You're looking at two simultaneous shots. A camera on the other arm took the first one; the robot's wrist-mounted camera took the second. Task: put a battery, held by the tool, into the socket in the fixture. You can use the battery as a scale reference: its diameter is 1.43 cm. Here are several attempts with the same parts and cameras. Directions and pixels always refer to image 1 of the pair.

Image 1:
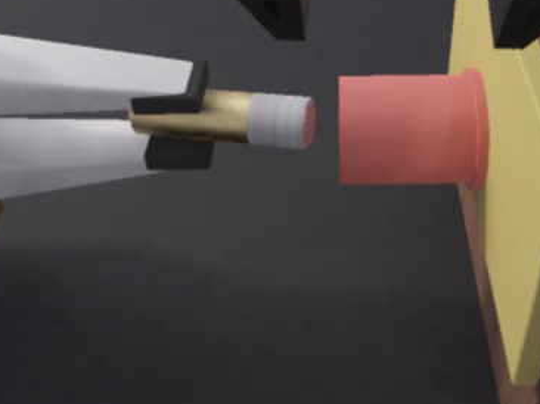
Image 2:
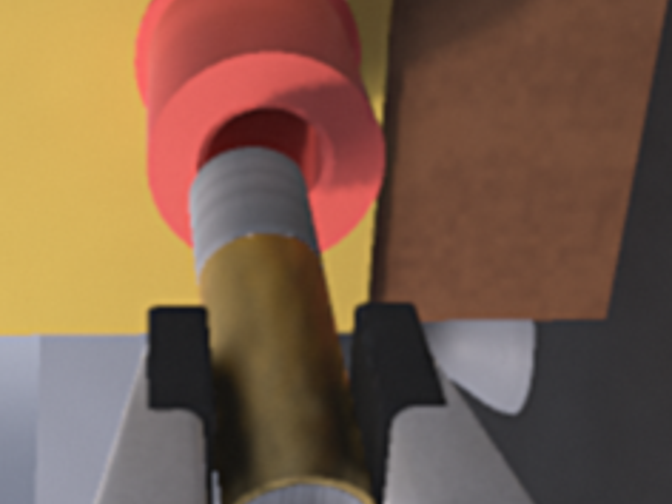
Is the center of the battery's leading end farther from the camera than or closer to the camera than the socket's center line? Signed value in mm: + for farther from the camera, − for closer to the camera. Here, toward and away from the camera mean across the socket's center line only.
-1.8
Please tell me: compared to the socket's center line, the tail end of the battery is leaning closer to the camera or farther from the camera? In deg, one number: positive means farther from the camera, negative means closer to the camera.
10
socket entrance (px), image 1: [339, 130]

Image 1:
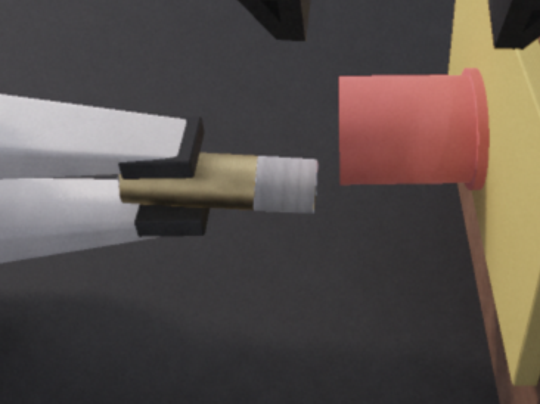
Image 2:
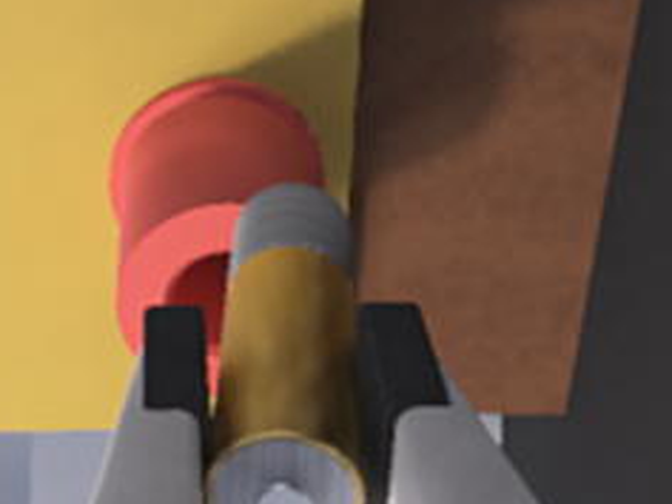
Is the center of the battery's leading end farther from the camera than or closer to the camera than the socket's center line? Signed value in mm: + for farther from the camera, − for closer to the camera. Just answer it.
-4.9
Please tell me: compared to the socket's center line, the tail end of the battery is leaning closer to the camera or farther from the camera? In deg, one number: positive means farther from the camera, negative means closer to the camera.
-5
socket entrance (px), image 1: [339, 130]

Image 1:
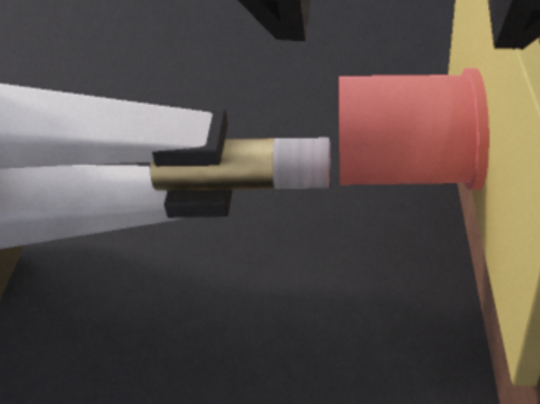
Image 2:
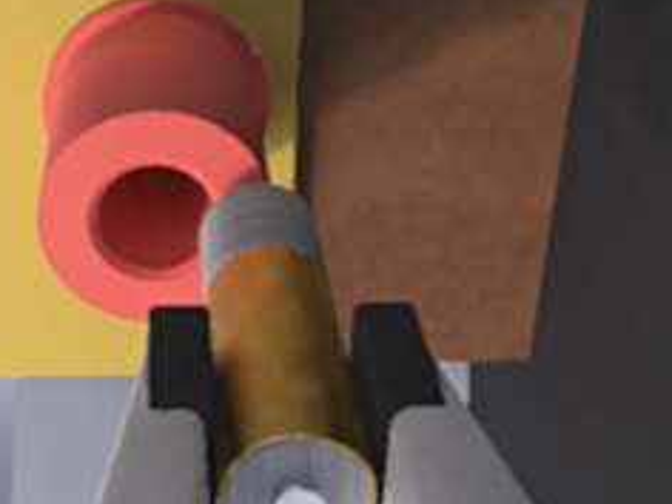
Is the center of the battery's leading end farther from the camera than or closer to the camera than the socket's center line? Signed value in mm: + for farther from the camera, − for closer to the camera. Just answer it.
8.7
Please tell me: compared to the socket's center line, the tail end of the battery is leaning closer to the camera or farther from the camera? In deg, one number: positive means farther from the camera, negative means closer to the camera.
0
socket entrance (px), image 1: [339, 130]

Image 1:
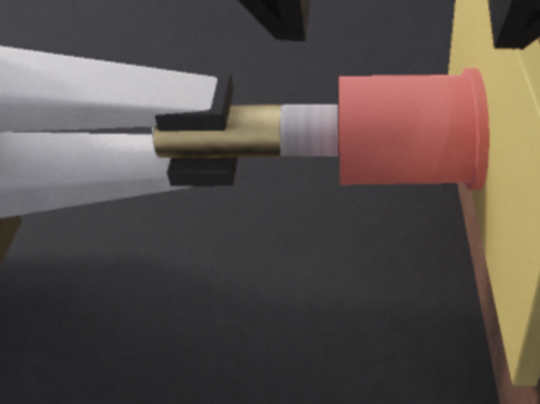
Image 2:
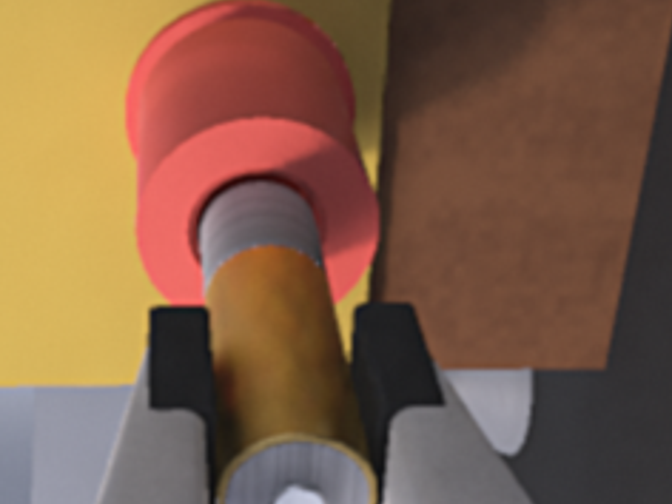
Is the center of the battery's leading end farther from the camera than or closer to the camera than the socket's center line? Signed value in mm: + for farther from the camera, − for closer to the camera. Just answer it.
0.3
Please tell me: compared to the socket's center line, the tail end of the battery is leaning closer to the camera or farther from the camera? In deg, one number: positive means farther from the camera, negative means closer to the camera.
0
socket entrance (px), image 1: [339, 130]
